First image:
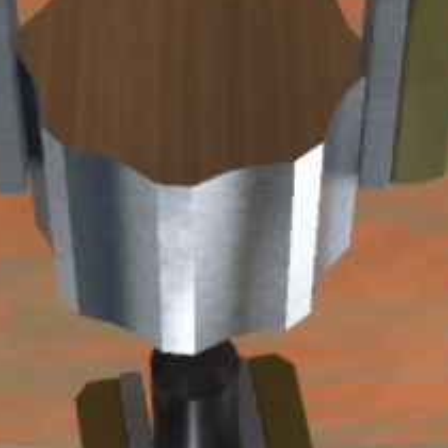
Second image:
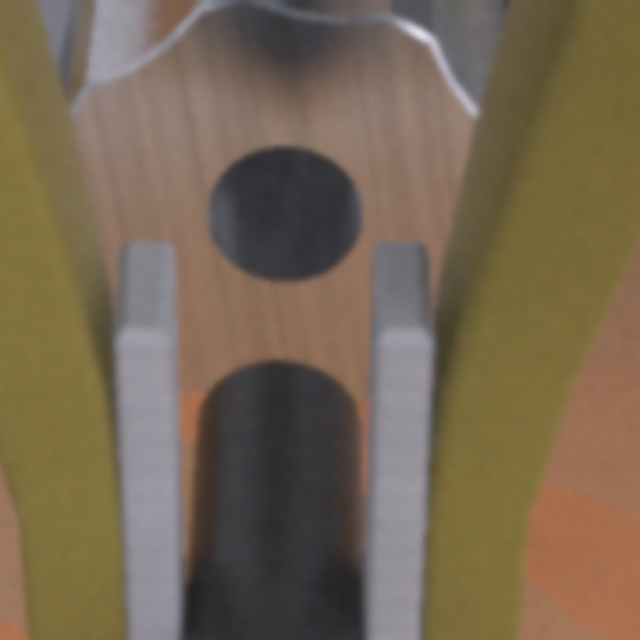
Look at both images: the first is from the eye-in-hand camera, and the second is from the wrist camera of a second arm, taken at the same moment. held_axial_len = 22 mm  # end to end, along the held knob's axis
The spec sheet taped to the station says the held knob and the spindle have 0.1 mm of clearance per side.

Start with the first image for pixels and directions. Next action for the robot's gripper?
It's lined up and straight, so guide it straight on.
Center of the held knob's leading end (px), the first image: [193, 224]
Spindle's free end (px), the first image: [194, 353]
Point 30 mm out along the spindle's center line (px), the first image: [192, 152]
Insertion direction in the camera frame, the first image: [0.00, 0.62, 0.78]
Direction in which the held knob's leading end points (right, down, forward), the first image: [0.00, 0.62, 0.79]
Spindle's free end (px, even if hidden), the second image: [279, 412]
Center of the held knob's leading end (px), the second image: [285, 215]
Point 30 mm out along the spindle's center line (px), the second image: [287, 128]
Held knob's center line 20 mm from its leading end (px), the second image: [290, 47]
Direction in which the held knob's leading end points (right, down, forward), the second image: [-0.02, 0.67, -0.74]
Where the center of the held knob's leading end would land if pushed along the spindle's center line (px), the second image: [279, 413]
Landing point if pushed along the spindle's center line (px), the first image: [194, 352]

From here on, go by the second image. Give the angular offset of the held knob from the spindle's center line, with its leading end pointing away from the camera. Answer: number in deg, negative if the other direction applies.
0
